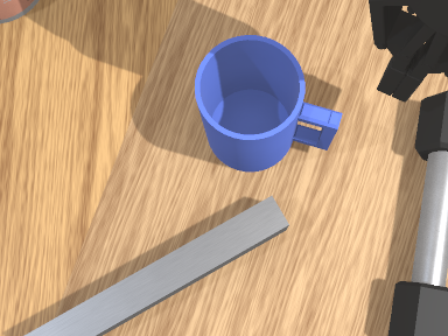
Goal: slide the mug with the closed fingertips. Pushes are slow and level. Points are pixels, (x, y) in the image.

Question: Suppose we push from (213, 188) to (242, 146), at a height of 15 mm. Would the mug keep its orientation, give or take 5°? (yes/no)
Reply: yes

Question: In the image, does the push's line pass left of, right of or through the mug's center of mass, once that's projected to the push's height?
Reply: Through it

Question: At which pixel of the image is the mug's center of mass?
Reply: (258, 115)

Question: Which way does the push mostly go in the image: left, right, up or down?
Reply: up
